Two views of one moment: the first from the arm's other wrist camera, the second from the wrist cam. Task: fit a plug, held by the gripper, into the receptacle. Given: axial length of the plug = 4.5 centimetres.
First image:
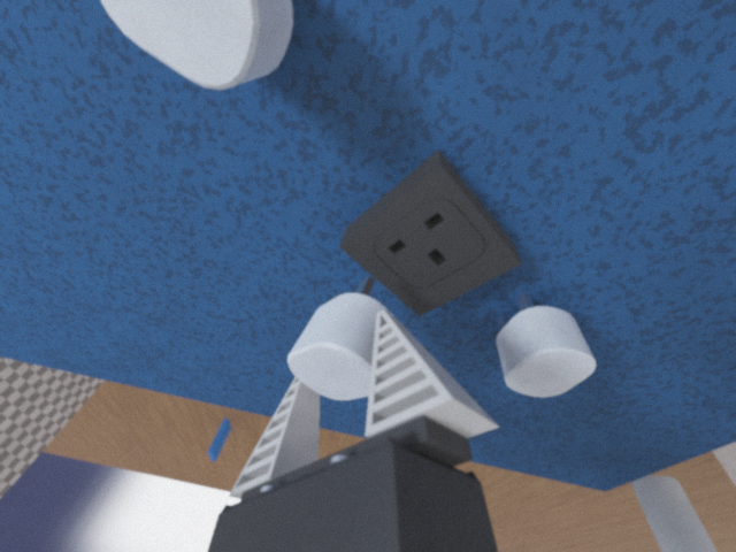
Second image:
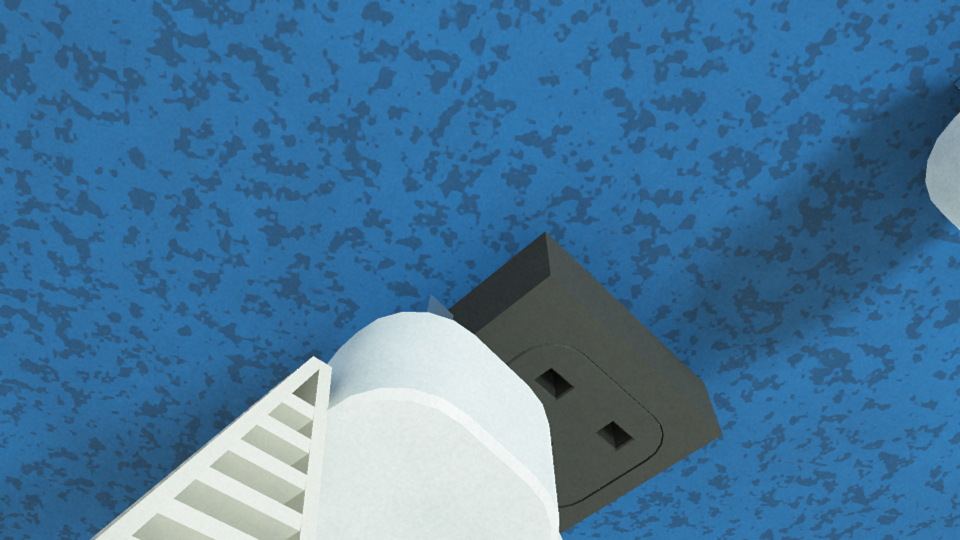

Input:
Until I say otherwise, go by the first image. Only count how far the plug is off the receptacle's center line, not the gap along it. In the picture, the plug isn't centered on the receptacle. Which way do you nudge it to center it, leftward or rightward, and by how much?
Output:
Rightward, 27.3 mm

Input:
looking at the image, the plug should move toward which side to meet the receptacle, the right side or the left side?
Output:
the right side

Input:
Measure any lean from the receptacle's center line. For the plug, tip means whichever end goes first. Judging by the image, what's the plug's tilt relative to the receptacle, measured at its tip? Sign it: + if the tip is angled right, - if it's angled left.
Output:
11°

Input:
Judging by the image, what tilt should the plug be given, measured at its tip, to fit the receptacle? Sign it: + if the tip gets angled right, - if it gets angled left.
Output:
-11°

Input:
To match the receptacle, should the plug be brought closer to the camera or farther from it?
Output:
Closer

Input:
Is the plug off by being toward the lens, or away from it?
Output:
Away from the lens, 26.4 mm.

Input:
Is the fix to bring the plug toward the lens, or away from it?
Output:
Toward the lens, 26.4 mm.
